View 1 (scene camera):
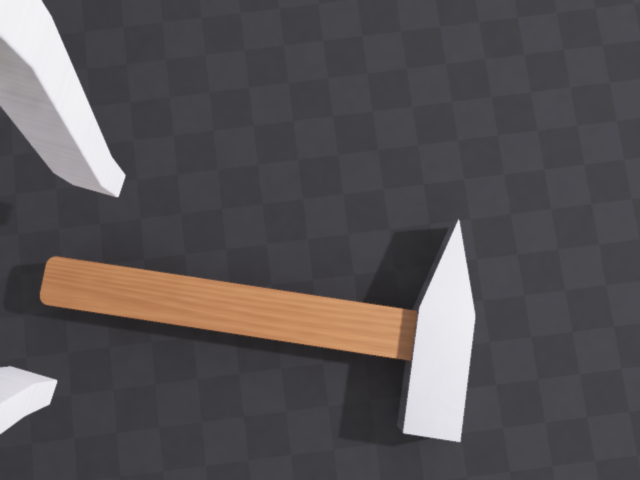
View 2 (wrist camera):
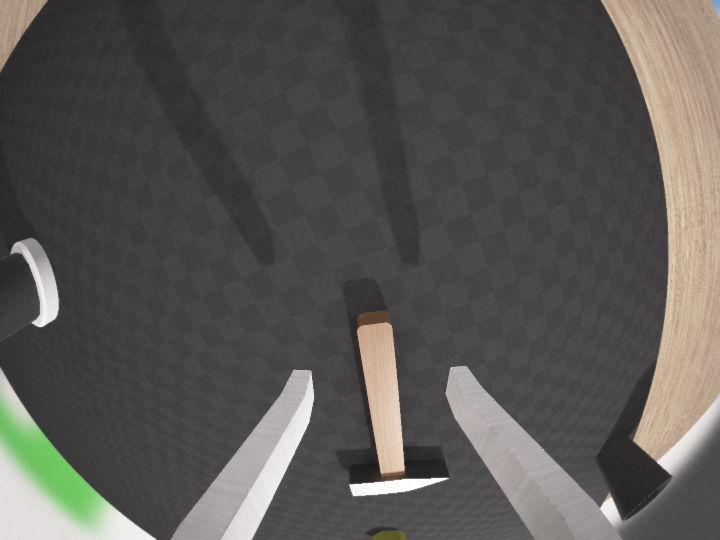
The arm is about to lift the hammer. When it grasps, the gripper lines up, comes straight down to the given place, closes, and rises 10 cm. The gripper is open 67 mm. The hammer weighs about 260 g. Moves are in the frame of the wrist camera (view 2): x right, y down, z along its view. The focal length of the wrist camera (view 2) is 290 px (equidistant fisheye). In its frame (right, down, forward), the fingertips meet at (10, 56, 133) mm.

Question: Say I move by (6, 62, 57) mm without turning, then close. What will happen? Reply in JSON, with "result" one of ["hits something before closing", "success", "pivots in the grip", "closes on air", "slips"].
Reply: {"result": "success"}

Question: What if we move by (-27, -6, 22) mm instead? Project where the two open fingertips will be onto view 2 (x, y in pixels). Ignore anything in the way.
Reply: (272, 358) and (390, 359)

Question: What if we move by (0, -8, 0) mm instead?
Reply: (312, 369) and (448, 365)

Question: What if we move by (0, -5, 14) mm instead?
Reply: (317, 366) and (442, 363)
